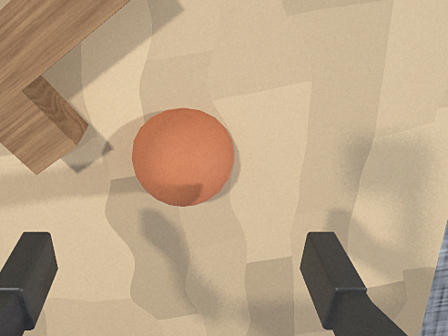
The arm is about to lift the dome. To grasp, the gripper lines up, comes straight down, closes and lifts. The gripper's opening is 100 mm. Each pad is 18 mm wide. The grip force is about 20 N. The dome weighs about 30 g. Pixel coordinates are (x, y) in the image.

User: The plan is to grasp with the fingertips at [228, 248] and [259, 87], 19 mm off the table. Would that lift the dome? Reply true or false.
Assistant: false
